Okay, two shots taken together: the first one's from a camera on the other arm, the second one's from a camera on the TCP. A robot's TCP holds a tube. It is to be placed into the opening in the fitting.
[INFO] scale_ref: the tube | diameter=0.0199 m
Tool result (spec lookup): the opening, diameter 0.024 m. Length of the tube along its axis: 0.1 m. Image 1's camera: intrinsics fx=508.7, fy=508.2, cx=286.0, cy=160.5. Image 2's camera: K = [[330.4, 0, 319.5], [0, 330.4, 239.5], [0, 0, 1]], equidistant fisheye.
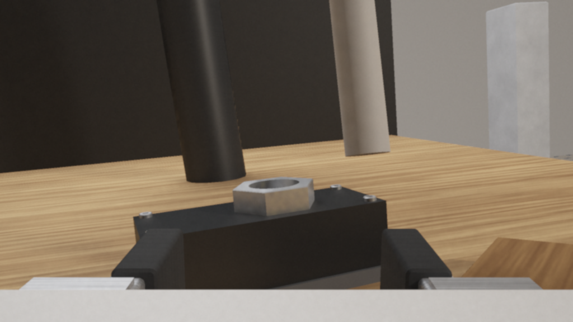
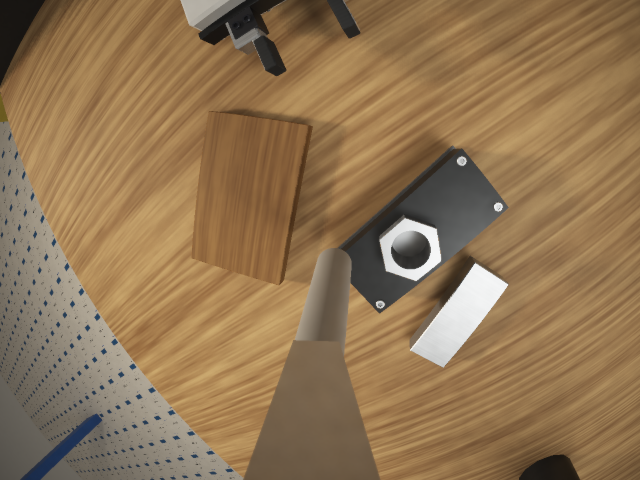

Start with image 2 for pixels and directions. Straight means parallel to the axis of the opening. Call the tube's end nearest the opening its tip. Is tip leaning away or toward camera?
toward
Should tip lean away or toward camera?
away
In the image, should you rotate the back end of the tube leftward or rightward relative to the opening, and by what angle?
Leftward, 6.4°
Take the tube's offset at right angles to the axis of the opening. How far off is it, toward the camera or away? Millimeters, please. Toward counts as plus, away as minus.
-13.2 mm
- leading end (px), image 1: (367, 154)
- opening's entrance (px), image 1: (273, 183)
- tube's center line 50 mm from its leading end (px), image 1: (356, 43)
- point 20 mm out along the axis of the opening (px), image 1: (270, 141)
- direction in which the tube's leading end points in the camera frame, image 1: [0.10, 0.99, -0.05]
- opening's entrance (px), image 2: (411, 250)
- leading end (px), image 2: (334, 263)
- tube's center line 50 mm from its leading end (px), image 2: (325, 315)
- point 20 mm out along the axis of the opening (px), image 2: (412, 260)
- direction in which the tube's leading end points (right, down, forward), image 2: [0.12, -0.40, 0.91]
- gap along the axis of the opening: 12.0 mm
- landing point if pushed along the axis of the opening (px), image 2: (337, 257)
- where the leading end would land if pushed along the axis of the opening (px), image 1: (369, 180)
